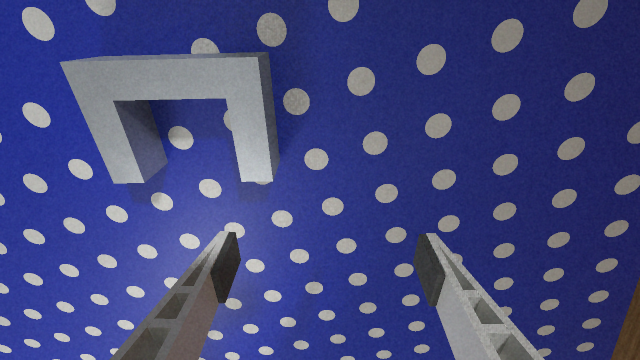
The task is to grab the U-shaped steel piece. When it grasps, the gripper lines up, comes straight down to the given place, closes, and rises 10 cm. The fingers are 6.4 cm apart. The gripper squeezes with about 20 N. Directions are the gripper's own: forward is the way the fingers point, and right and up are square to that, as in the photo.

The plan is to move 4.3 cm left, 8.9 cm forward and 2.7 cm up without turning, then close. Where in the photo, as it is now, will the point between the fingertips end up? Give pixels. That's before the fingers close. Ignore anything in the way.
(255, 108)

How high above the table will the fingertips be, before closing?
0.9 cm

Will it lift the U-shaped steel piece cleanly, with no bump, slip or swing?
Yes

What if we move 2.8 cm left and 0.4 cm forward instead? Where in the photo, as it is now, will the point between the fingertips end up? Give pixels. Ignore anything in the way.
(252, 238)

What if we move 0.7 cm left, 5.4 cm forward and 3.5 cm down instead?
(313, 227)

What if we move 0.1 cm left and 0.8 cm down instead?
(324, 263)

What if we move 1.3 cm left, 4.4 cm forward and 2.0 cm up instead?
(298, 147)
